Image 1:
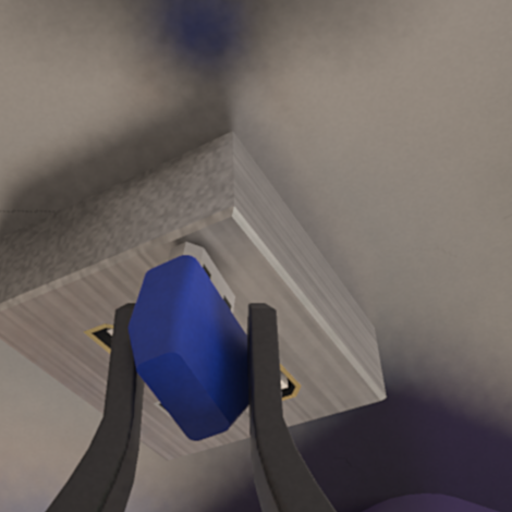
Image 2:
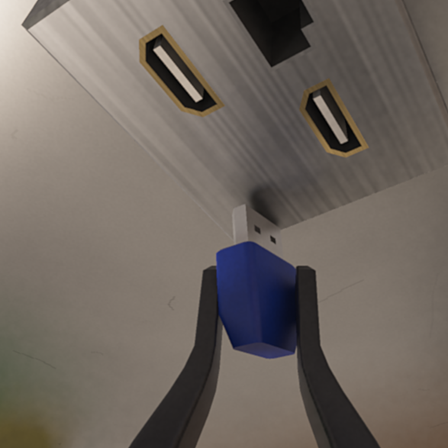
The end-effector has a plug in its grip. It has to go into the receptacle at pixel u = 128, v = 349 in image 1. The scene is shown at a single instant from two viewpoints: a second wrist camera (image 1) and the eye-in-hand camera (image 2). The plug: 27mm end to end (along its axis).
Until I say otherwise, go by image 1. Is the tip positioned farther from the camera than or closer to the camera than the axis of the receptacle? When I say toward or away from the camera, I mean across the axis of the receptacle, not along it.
closer

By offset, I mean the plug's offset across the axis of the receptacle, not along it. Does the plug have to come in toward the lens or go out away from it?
out

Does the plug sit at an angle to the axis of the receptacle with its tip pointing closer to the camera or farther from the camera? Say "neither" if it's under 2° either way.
farther

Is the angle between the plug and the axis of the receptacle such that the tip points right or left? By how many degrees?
6.6° right

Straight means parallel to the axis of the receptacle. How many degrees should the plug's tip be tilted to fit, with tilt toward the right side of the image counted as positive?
-6.6°
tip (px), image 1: (207, 277)
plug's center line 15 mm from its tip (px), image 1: (195, 336)
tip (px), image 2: (254, 219)
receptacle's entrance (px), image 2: (331, 123)
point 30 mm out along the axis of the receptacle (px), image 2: (346, 254)
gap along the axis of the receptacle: 2.1 mm
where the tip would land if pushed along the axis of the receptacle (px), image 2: (254, 211)
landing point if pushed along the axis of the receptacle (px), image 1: (207, 266)
